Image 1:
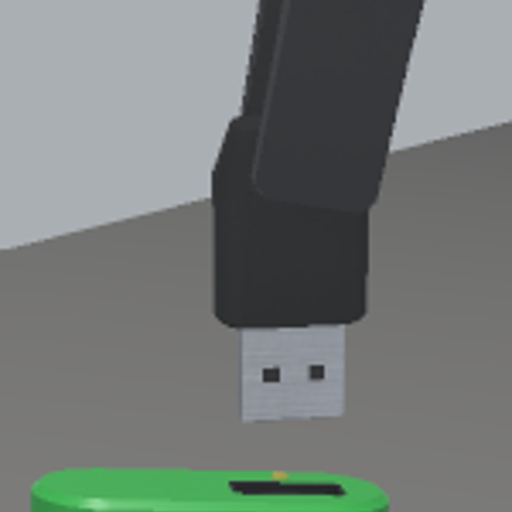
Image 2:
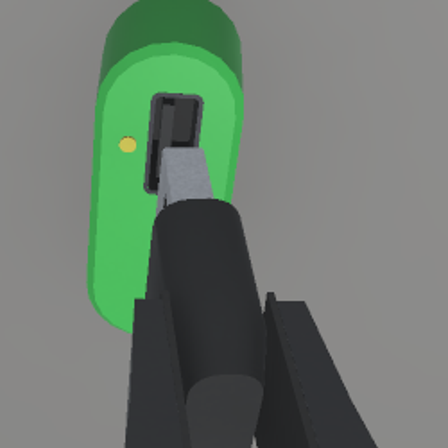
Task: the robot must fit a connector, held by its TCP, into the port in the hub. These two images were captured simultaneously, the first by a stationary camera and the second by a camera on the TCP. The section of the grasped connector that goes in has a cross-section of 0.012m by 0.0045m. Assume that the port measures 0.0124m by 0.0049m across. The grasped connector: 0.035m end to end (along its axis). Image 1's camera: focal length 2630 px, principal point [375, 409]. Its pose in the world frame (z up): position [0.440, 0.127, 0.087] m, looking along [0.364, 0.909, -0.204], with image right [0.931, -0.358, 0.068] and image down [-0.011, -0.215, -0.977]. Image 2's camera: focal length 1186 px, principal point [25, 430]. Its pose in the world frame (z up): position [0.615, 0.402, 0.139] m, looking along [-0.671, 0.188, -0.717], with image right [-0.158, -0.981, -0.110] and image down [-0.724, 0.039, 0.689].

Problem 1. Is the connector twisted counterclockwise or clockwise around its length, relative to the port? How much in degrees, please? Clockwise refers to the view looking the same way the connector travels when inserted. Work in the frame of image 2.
0°
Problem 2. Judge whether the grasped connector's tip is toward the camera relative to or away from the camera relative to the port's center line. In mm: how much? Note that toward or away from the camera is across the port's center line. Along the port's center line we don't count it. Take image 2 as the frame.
0 mm
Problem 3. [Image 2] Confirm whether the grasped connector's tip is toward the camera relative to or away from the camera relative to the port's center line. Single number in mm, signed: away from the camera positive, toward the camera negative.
0
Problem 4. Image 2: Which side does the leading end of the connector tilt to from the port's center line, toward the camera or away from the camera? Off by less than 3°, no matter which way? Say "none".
toward
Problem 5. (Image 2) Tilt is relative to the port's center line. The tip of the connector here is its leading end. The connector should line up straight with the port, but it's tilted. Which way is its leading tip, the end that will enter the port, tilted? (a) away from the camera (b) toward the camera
b
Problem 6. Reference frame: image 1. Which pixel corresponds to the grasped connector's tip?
[290, 413]
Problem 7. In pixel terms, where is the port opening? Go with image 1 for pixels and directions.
[287, 488]
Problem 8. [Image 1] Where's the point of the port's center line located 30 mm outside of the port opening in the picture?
[303, 236]
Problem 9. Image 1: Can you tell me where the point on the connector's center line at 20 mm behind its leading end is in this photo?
[290, 249]
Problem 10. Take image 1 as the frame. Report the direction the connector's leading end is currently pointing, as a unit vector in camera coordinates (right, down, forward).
[-0.01, 0.94, 0.35]
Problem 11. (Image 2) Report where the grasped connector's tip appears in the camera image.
[177, 191]
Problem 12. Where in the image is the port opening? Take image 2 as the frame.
[172, 146]
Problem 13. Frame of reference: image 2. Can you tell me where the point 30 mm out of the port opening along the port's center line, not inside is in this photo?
[166, 301]
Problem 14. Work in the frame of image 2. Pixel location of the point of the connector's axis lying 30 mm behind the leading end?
[212, 385]
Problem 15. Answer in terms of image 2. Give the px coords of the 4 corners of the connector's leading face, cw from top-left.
[162, 146], [203, 146], [191, 232], [153, 233]
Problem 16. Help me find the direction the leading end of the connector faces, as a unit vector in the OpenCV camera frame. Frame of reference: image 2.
[-0.03, -0.75, 0.66]
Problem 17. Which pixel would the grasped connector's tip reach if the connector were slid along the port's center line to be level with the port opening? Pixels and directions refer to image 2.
[179, 148]
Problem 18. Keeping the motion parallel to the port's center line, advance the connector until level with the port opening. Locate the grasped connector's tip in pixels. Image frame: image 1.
[285, 490]
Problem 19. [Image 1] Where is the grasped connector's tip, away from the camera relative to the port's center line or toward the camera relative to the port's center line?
toward
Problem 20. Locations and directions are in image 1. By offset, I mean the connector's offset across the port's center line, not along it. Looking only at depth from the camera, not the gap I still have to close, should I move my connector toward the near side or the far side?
Toward the far side.
